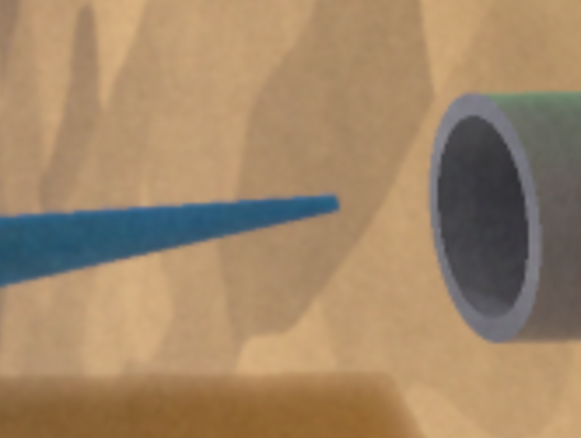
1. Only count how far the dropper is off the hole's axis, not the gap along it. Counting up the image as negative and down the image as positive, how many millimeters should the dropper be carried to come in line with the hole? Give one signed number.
+1.0 mm
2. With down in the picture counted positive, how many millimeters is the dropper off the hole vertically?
-1.0 mm
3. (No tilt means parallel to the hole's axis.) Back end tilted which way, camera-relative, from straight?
Away from the camera.
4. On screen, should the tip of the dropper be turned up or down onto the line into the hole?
down
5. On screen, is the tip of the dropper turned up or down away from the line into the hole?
up
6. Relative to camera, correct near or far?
Near
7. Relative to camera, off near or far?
Far
